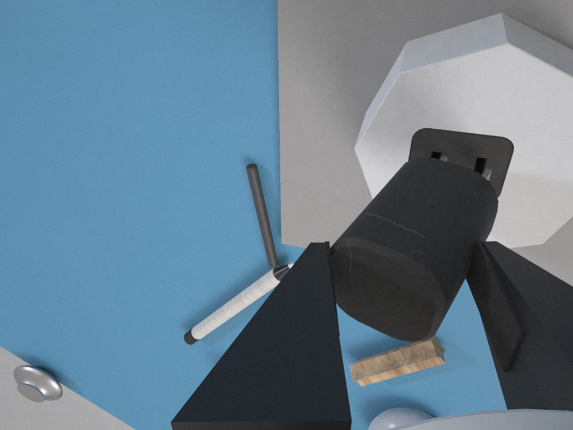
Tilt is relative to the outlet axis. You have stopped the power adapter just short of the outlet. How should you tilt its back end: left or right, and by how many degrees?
Right, 18°

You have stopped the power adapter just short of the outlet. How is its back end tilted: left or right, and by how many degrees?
Left, 18°

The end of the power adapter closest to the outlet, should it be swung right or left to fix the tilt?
It should be swung left.

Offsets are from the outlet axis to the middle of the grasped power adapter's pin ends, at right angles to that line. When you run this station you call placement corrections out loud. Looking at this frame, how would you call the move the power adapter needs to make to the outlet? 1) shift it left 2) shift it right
1
